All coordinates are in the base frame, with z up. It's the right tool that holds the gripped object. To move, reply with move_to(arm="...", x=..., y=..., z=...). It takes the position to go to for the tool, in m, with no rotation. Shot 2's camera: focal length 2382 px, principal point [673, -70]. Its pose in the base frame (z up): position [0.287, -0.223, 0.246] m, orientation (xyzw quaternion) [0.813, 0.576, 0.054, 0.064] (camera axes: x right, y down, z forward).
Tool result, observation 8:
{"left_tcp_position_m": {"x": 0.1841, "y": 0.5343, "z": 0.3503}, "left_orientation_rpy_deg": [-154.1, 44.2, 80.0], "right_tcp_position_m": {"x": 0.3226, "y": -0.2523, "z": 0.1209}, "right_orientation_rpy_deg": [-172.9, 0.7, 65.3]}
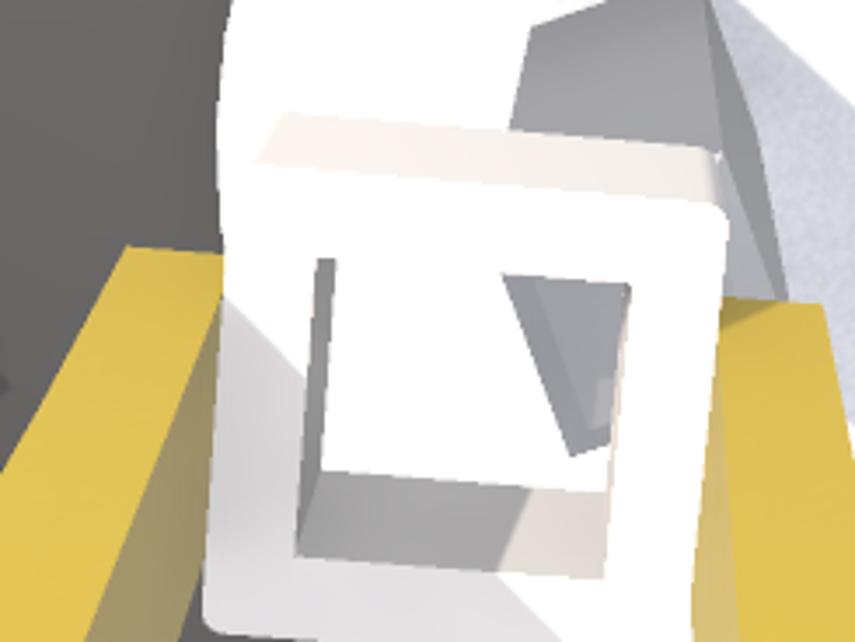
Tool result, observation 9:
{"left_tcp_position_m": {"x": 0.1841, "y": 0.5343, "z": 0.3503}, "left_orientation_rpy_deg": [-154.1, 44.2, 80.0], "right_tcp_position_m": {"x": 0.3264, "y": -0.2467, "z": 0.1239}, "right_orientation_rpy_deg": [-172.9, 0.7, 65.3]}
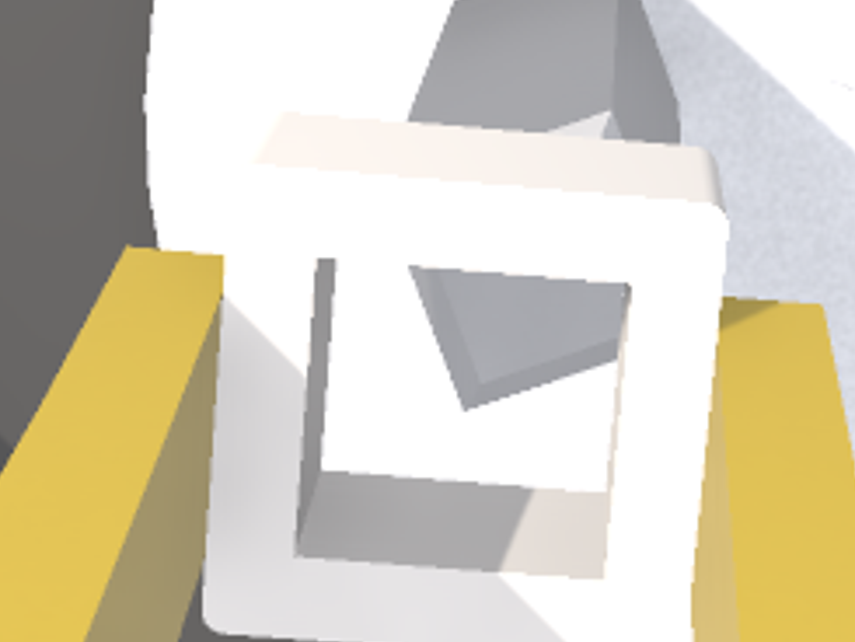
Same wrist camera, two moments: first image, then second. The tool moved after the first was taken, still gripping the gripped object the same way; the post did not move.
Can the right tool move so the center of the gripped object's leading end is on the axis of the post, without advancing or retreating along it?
move_to(arm="right", x=0.3264, y=-0.2436, z=0.1239)
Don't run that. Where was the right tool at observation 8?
{"x": 0.3226, "y": -0.2523, "z": 0.1209}
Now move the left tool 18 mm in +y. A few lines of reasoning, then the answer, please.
Now at {"x": 0.1841, "y": 0.5343, "z": 0.3503}
Move by {"x": 0.0000, "y": 0.0180, "z": 0.0000}
x: 0.1841 + 0.0000 = 0.1841
y: 0.5343 + 0.0180 = 0.5523
z: 0.3503 + 0.0000 = 0.3503
Final answer: move_to(arm="left", x=0.1841, y=0.5523, z=0.3503)
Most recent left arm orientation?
[-154.1, 44.2, 80.0]
